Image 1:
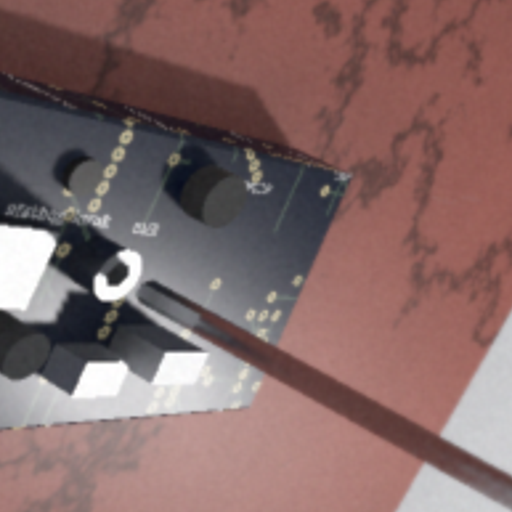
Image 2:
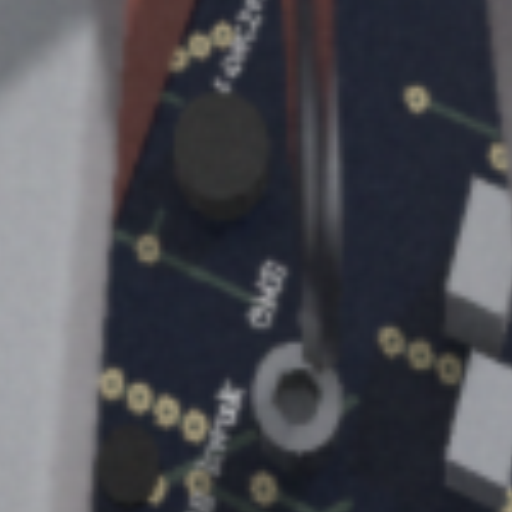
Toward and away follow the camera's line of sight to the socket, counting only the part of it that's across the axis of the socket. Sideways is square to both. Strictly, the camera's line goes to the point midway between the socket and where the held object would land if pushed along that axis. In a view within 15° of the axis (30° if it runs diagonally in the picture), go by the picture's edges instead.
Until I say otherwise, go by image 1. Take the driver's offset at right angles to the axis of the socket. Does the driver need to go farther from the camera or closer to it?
Closer to the camera, by 2.9 mm.

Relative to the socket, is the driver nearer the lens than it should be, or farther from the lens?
Farther

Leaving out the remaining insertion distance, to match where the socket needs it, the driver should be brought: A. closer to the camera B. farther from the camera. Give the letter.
A

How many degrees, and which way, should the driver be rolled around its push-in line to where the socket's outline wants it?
20° clockwise.

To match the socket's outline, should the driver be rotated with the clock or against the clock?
with

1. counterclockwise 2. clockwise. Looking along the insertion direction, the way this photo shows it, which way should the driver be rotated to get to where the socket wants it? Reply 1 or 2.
2
